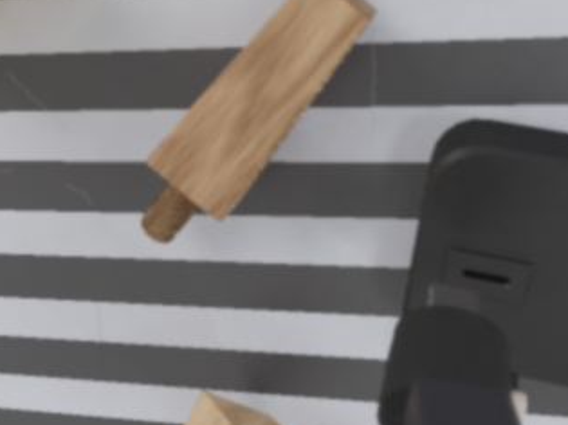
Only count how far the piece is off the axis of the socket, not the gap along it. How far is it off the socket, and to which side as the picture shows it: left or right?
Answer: 6.4 mm to the left
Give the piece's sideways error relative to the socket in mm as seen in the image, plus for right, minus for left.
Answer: -6.4 mm
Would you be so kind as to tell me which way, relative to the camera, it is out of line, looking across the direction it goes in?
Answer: Toward the camera
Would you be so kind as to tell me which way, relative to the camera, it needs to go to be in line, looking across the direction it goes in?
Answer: Away from the camera
